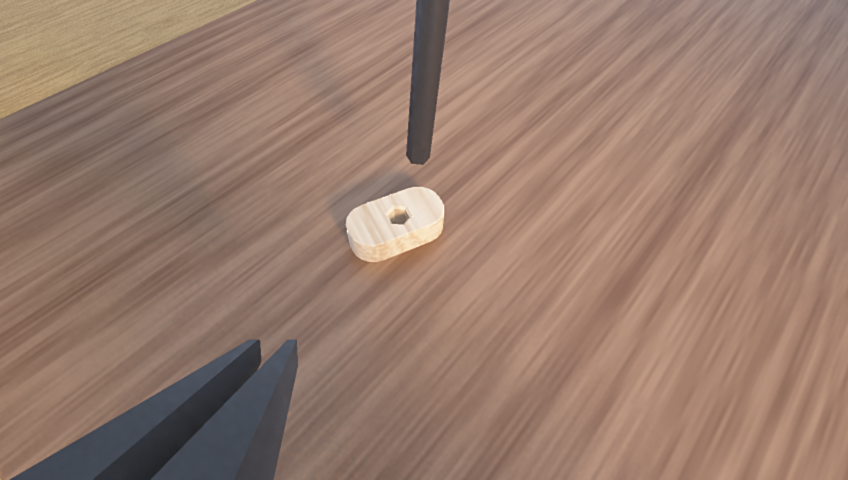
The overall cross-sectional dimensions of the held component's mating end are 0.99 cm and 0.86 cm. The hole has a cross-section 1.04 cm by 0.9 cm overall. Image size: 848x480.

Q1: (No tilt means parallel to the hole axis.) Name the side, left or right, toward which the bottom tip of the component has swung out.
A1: left
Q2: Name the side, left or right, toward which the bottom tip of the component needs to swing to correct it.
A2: right
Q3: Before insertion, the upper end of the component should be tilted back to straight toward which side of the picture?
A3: Left
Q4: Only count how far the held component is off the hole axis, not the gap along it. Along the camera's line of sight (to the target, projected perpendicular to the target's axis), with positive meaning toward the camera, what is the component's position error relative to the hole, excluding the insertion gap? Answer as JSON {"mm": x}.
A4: {"mm": -4.0}
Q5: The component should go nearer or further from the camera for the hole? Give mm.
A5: Nearer, 4.0 mm.
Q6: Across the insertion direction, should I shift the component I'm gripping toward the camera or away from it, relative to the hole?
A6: I should shift it toward the camera.
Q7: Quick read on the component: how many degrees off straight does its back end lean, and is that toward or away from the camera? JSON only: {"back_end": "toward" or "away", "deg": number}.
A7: {"back_end": "toward", "deg": 2}
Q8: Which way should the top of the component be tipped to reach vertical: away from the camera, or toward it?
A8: away
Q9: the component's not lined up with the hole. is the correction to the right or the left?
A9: to the left
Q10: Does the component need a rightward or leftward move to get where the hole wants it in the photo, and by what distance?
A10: Leftward, 8.8 mm
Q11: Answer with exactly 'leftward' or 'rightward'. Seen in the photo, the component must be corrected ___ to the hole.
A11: leftward
